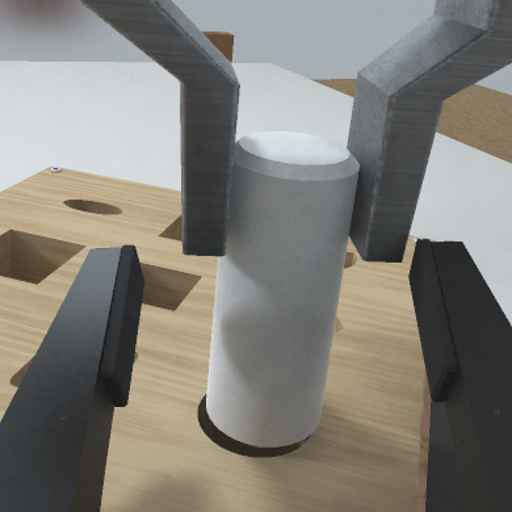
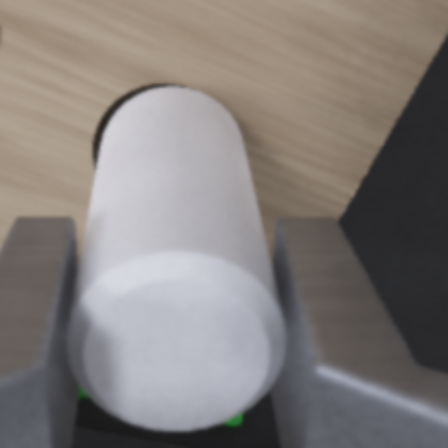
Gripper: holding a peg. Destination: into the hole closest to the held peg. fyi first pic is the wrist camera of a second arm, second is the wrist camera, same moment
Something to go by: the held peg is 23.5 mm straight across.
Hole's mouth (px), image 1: (255, 414)
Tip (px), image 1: (262, 413)
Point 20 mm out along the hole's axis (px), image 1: (265, 330)
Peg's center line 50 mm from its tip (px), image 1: (289, 185)
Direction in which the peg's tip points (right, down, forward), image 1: [-0.10, 0.94, 0.34]
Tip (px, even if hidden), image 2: (172, 152)
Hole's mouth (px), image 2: (163, 154)
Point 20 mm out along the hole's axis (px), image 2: (163, 206)
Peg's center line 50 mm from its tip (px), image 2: (175, 320)
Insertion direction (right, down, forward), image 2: [0.00, -0.53, 0.85]
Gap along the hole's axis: 0.01 cm
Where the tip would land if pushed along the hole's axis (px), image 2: (172, 152)
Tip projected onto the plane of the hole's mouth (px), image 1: (262, 414)

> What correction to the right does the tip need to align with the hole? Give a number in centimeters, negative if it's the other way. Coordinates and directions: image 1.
-0.13

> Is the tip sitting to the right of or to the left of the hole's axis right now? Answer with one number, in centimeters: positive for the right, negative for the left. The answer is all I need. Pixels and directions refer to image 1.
0.13

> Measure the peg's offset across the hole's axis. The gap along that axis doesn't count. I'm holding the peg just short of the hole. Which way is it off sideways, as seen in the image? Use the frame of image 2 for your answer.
Right.

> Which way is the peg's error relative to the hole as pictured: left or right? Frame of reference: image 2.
Right
